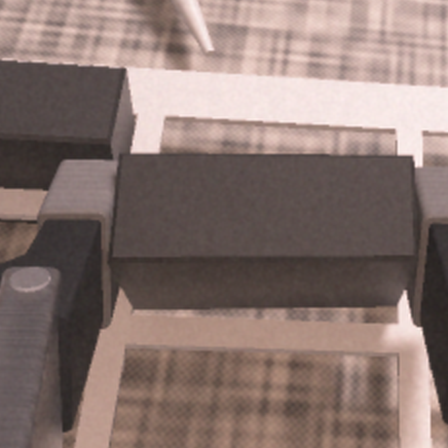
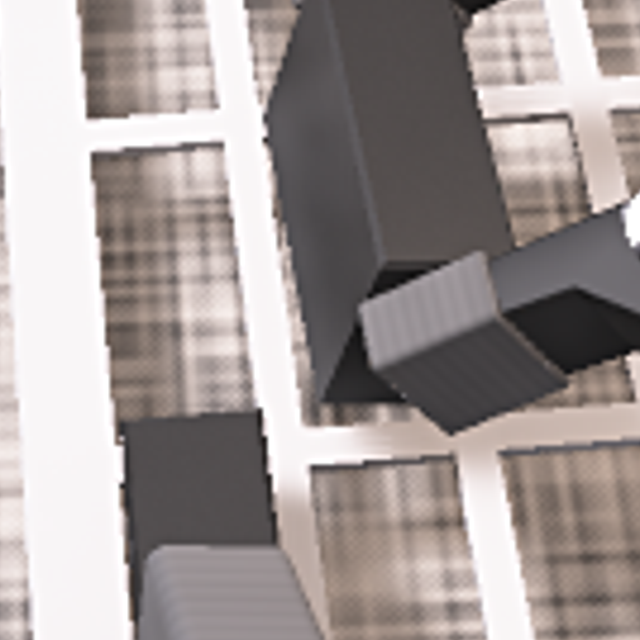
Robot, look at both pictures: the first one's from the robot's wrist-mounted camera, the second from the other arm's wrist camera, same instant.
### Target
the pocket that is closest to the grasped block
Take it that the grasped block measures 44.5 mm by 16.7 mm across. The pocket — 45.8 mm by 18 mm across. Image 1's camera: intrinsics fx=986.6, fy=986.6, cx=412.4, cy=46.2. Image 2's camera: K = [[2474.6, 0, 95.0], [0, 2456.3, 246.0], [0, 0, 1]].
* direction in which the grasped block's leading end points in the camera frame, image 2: [-0.16, 0.57, 0.81]
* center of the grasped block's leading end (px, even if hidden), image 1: (268, 261)
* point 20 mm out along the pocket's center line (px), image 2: (358, 179)
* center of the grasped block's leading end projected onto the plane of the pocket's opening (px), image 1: (268, 270)
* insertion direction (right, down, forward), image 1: [-0.13, 0.62, 0.77]
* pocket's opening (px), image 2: (351, 271)

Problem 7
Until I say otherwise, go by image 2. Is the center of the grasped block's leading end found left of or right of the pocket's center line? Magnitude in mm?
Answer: left, 0.1 mm
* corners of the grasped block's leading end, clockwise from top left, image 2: (267, 124), (379, 124), (442, 401), (322, 404)
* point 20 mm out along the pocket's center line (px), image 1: (273, 216)

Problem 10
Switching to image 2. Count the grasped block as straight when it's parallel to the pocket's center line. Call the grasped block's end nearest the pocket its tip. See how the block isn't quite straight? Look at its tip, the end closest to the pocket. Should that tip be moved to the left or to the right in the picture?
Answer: Right

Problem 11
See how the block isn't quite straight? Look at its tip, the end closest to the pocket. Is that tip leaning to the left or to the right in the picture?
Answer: Left
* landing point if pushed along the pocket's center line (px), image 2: (350, 273)
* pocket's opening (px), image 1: (270, 271)
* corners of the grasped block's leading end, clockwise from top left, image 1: (146, 219), (389, 219), (392, 303), (139, 306)

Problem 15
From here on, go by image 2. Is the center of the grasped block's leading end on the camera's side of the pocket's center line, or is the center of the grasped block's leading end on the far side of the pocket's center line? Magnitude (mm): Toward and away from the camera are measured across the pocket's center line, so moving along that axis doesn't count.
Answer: camera's side, 0.4 mm
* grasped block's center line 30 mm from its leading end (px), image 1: (267, 207)
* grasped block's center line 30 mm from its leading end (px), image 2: (413, 114)

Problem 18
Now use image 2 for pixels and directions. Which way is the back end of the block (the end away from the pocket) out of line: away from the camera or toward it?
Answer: Away from the camera

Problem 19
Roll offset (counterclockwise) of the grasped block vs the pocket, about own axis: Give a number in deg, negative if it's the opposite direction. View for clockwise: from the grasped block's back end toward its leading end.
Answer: 3

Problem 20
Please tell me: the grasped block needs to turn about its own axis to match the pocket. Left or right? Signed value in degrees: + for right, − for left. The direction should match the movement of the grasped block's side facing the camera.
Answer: -3
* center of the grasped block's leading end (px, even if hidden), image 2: (351, 258)
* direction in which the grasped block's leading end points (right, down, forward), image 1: [-0.12, 0.46, 0.88]
